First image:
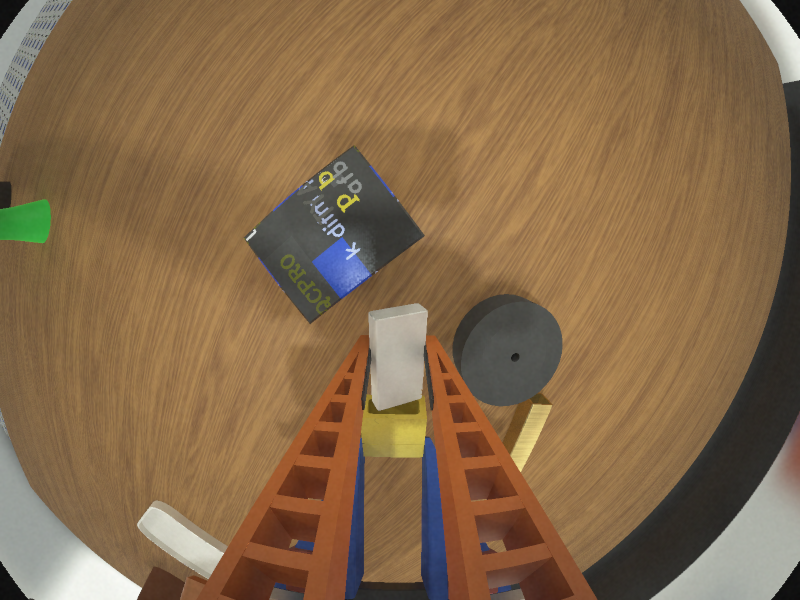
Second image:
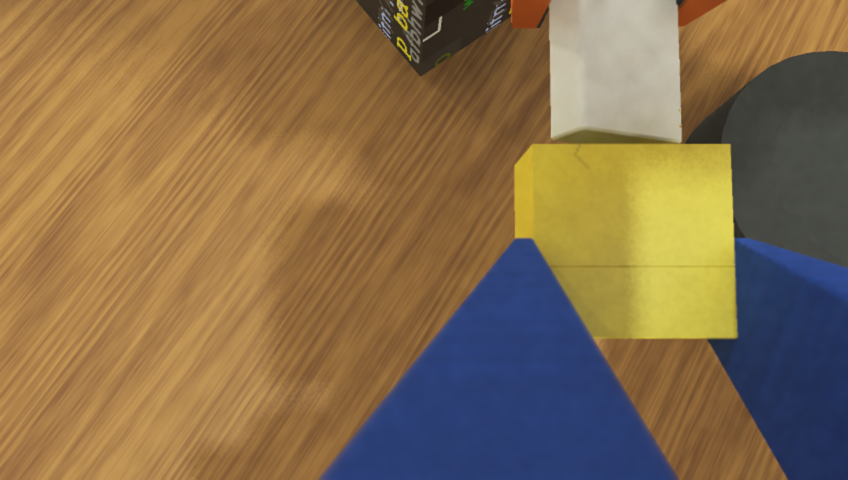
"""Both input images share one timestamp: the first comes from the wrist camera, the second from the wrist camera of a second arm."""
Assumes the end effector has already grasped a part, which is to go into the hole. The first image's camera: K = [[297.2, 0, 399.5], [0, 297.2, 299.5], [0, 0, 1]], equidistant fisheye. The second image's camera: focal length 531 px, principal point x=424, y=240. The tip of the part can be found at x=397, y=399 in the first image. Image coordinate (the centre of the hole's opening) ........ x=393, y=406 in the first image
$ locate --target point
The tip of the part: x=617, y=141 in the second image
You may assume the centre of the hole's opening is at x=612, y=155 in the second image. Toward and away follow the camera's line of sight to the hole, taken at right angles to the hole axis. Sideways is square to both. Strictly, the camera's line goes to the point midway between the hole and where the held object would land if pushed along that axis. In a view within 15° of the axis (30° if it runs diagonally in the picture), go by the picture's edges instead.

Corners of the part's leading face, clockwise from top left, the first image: x=371, y=399, x=414, y=388, x=422, y=398, x=378, y=411
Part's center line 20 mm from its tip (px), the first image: x=397, y=356
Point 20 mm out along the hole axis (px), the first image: x=393, y=364
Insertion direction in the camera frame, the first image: [-0.02, 0.92, 0.38]
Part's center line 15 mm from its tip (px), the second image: x=614, y=37
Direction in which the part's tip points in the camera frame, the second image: [0.00, 1.00, -0.06]
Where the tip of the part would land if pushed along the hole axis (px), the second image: x=617, y=158
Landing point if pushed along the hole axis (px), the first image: x=396, y=403
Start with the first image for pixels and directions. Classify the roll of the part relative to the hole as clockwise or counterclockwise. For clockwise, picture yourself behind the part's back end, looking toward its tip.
Counterclockwise
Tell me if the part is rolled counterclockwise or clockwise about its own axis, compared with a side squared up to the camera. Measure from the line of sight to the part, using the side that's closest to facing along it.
Counterclockwise
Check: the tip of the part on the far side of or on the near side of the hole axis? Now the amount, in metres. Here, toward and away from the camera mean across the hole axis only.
0.002 m to the far side
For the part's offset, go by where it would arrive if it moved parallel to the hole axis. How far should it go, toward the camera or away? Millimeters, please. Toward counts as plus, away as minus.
+2 mm
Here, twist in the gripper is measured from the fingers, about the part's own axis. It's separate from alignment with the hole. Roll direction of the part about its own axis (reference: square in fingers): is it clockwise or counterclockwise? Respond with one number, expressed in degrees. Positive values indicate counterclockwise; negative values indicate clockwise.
25
